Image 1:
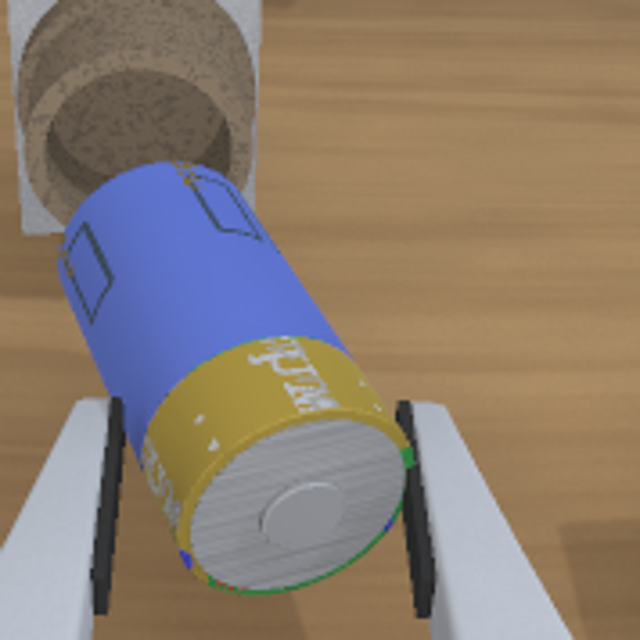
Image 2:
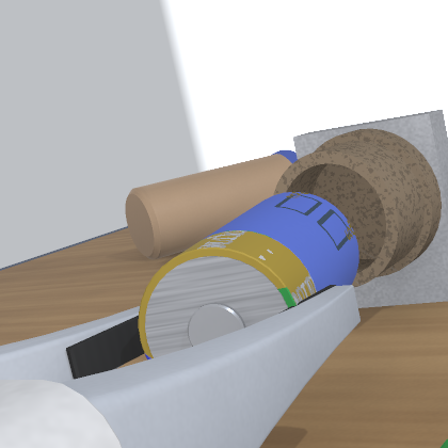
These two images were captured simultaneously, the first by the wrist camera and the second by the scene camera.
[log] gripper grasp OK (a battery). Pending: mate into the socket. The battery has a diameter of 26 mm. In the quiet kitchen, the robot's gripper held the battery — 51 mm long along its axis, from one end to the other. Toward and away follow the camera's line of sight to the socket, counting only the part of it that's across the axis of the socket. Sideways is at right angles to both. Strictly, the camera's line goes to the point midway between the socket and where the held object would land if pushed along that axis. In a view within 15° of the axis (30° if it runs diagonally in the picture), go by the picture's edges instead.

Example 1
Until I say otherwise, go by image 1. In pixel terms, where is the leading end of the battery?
(155, 248)
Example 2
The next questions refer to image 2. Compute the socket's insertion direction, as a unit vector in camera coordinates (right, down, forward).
[0.38, -0.21, 0.90]
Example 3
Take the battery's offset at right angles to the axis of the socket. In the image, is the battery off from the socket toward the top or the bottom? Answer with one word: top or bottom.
bottom
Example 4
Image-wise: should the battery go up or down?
Up
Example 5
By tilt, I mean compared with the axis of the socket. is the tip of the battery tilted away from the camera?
yes
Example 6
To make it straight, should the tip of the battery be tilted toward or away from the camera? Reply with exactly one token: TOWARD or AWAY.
TOWARD
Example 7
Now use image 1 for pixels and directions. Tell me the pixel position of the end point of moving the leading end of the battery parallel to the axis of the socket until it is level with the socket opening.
(151, 167)
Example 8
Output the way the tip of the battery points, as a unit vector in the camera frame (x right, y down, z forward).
[-0.34, -0.46, 0.82]
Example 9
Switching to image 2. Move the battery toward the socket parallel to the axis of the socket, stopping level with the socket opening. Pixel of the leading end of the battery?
(341, 229)
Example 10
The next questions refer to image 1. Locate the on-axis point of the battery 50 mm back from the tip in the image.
(300, 509)
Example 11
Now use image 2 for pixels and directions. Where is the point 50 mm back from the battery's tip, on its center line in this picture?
(218, 330)
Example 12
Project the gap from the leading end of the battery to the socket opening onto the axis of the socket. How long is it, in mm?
21 mm
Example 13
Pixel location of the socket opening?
(333, 220)
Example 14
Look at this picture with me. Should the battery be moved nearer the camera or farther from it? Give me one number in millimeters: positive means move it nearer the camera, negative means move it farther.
-1 mm
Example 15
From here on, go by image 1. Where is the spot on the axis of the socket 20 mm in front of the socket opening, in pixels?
(141, 230)
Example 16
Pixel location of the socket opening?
(138, 153)
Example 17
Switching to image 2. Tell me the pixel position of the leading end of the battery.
(297, 253)
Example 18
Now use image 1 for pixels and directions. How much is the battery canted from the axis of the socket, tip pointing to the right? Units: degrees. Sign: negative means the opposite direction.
-15.0
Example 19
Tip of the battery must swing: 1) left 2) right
2
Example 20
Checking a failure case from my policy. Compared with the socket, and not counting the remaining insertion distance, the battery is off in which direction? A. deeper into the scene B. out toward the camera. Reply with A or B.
A
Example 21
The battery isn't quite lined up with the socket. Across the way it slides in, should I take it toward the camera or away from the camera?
toward
